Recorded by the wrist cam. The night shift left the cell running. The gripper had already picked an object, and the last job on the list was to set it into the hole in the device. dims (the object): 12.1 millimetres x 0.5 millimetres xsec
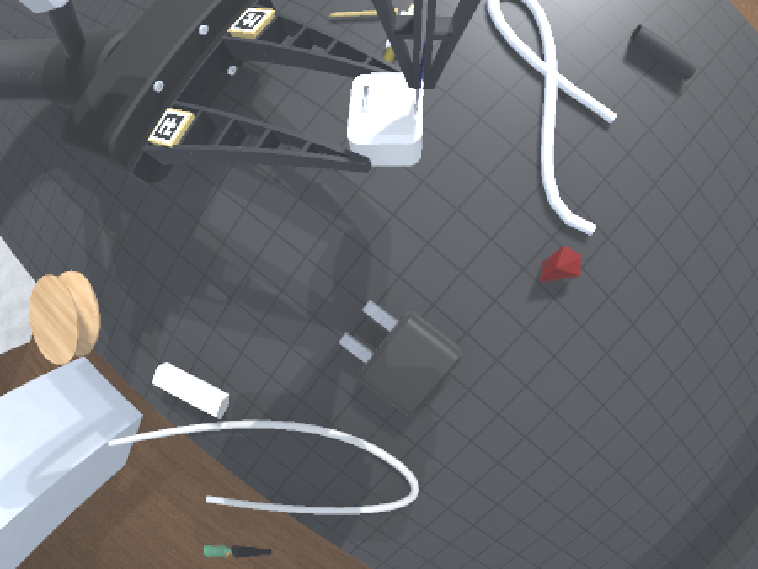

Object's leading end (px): (416, 101)
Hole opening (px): (364, 98)
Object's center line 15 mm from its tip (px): (420, 74)
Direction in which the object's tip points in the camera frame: [-0.09, -0.04, 0.99]
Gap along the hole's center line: 2.2 mm
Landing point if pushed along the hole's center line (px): (416, 105)
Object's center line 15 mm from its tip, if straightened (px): (417, 74)
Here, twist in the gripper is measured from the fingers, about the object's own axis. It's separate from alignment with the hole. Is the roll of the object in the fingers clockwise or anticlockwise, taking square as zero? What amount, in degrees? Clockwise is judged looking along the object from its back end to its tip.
0°
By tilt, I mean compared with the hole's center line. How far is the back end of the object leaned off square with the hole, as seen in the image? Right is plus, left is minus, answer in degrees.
4°
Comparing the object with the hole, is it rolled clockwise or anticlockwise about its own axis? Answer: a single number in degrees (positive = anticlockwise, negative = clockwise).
-1
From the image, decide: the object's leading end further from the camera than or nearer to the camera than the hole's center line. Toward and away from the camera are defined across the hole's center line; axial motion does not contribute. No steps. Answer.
Nearer
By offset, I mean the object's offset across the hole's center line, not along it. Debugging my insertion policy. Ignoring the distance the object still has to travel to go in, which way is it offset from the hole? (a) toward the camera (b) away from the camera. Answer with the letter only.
a
